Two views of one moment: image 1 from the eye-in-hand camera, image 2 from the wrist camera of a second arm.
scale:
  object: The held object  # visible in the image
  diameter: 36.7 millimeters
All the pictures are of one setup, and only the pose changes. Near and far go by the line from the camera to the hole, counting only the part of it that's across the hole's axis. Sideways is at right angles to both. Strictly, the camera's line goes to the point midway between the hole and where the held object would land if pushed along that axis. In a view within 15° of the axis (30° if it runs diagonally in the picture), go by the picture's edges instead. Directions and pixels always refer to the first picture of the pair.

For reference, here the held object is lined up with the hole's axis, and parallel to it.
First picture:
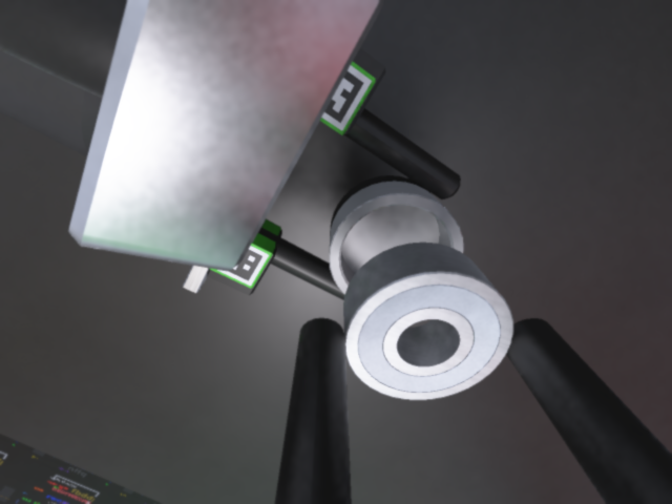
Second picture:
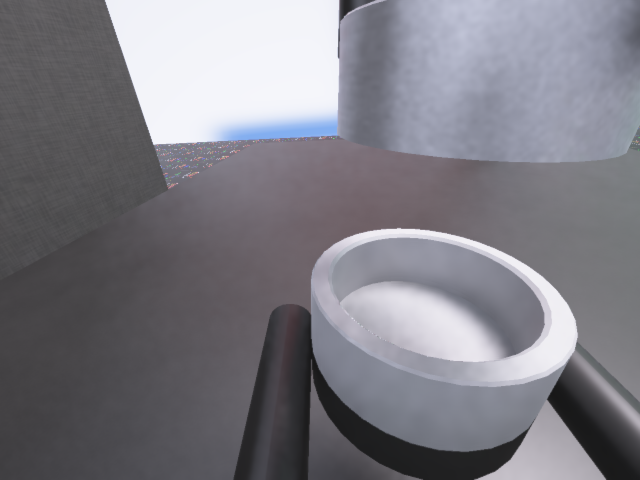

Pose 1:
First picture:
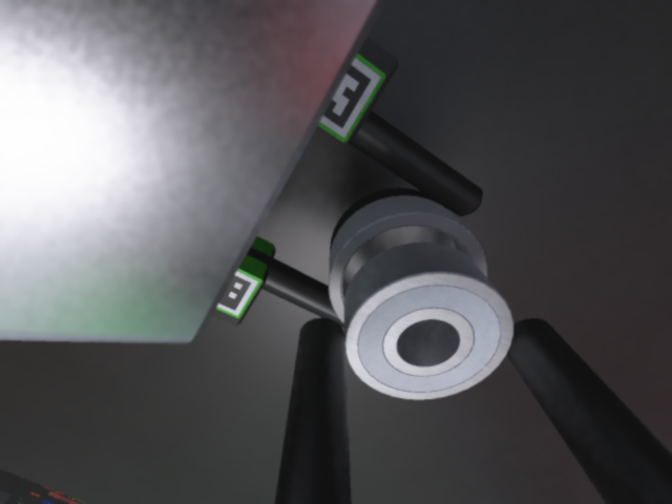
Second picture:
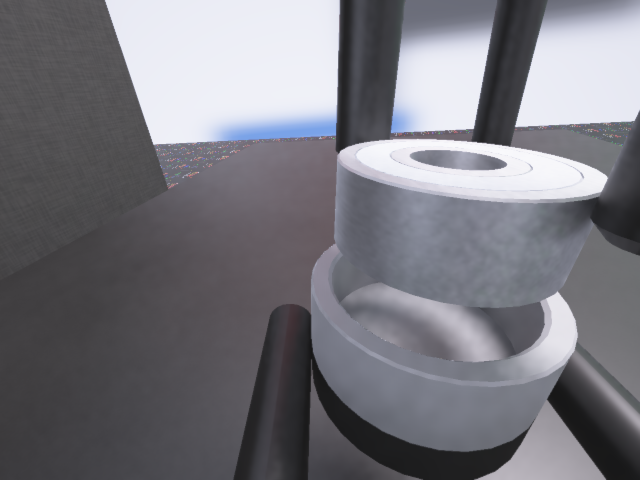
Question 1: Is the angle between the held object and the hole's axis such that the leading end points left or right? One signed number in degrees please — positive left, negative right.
-1

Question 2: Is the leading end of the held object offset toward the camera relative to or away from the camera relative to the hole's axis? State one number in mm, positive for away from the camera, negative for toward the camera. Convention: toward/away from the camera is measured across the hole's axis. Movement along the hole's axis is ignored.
0.0

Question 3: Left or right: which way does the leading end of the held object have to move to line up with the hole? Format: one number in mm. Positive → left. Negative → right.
0.0

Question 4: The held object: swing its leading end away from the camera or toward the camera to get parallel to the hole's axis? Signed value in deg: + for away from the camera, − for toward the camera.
0

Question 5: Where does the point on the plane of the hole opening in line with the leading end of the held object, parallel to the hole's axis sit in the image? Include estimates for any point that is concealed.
(407, 287)

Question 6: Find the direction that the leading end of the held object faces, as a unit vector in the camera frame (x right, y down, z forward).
[0.01, -0.45, 0.89]

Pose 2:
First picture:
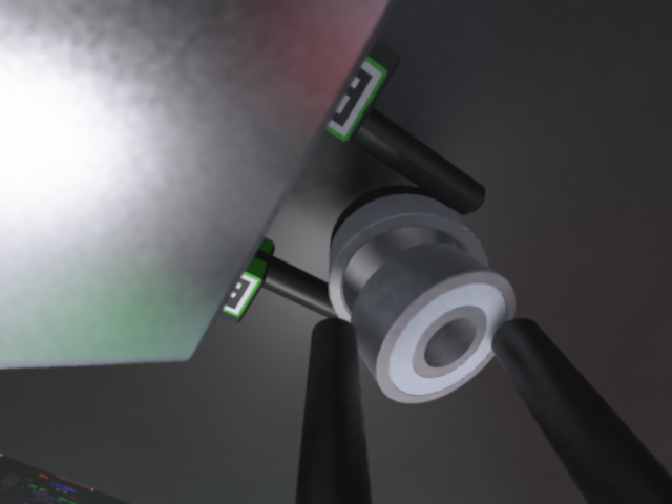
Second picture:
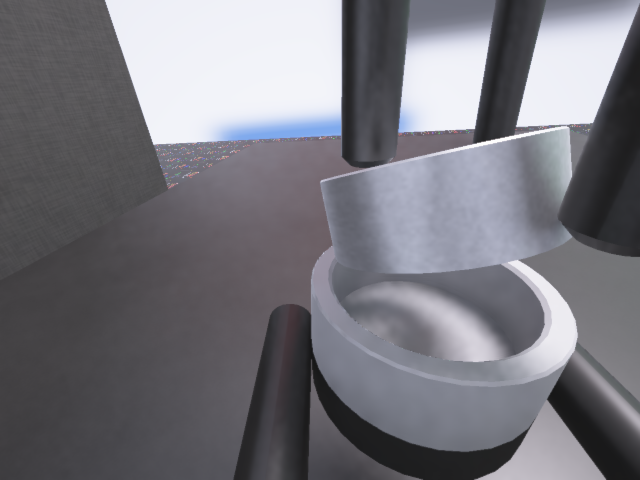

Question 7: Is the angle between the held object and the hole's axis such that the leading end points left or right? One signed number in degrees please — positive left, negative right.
20

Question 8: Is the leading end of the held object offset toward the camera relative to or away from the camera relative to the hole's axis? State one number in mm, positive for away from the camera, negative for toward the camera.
-0.1

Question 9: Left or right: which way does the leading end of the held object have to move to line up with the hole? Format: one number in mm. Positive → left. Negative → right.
0.0

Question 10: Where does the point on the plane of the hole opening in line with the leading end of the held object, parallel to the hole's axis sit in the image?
(407, 287)

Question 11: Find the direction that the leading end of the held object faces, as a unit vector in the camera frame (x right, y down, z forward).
[-0.36, -0.43, 0.83]

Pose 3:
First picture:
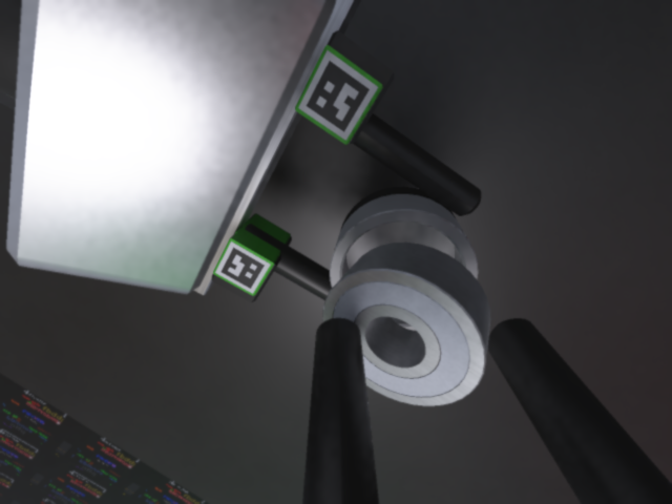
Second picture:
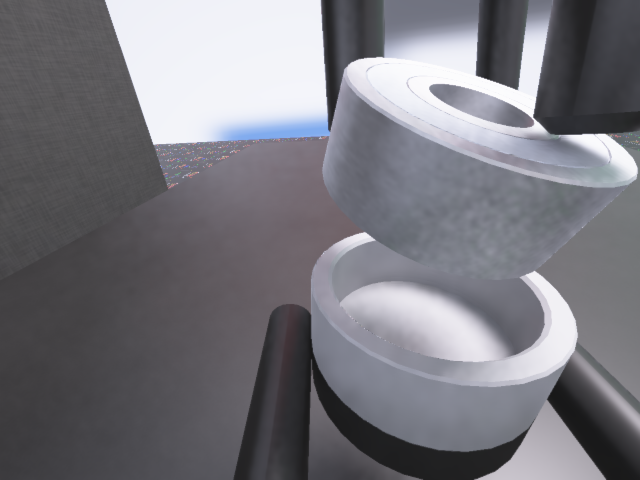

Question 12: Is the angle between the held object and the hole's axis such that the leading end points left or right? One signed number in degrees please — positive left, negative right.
-19

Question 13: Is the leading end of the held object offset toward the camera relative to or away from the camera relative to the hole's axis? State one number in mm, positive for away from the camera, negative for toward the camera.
-1.7

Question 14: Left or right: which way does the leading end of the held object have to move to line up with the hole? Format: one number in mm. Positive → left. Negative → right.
1.8

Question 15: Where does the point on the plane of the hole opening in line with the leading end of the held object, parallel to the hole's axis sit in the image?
(406, 273)

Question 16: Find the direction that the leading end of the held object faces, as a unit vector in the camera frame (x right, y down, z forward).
[0.46, -0.42, 0.78]

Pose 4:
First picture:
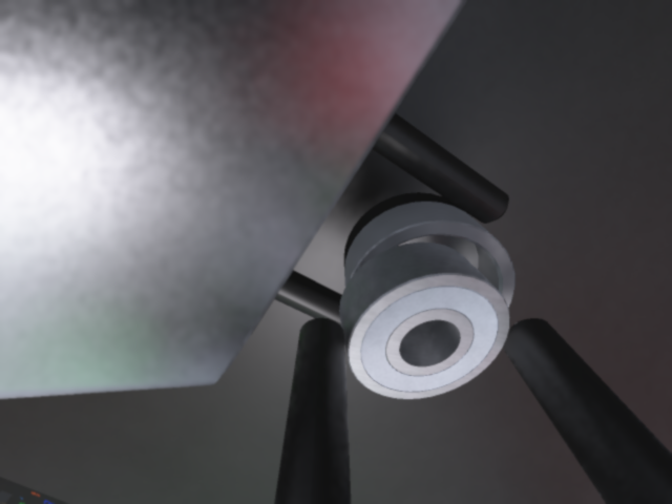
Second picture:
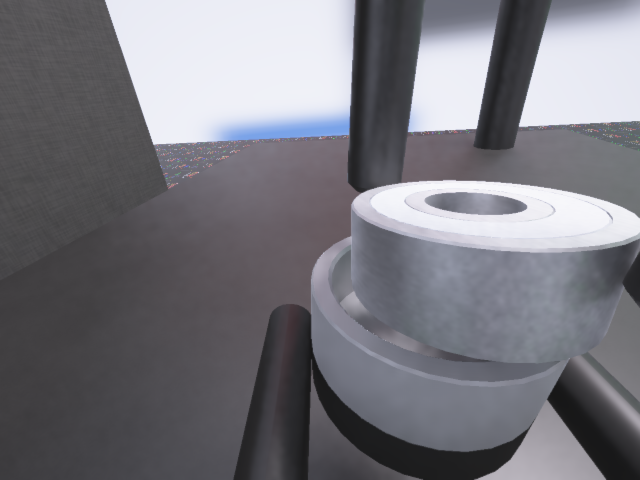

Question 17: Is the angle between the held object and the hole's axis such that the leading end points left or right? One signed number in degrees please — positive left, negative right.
6

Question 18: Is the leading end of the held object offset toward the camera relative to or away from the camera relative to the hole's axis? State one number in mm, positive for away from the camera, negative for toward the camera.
-2.8

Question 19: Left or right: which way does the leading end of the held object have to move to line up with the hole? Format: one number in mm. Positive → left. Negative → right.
-5.4

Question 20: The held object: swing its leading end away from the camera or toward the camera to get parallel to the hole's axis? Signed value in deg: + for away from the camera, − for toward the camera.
4

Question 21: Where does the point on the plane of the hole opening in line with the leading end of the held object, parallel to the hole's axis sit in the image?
(407, 298)

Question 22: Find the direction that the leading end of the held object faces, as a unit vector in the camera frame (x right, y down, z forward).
[-0.12, -0.47, 0.88]

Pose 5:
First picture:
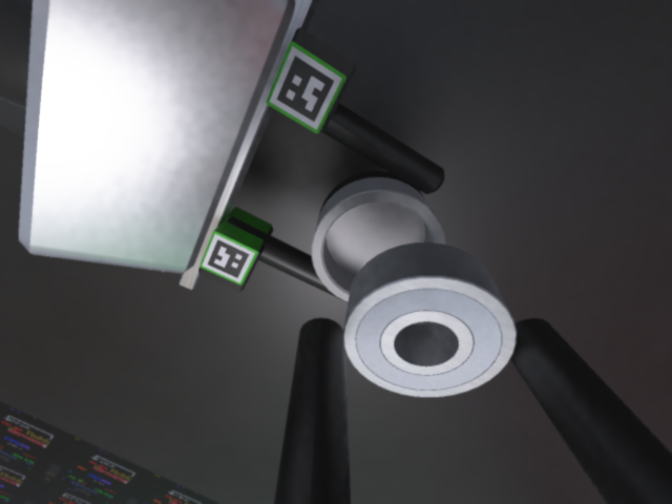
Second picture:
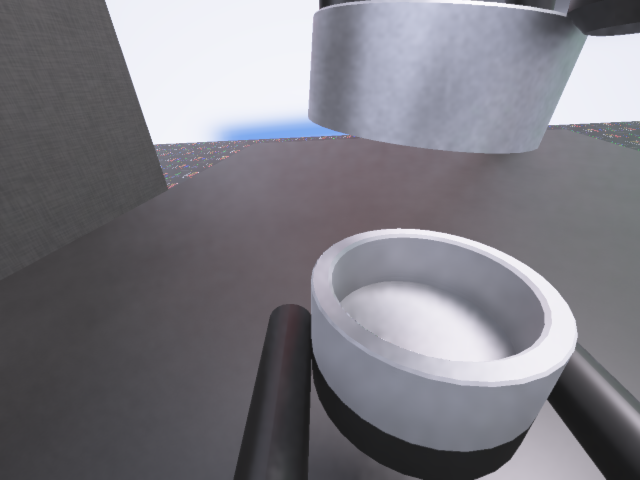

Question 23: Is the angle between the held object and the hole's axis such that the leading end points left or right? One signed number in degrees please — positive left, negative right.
-5

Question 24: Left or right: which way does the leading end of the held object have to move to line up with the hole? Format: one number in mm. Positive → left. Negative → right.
8.6

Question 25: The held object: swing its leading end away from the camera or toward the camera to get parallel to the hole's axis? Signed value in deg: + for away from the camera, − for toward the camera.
1

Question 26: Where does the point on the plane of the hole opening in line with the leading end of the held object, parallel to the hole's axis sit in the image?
(404, 255)

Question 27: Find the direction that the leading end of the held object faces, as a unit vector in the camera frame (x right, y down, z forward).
[0.13, -0.50, 0.85]
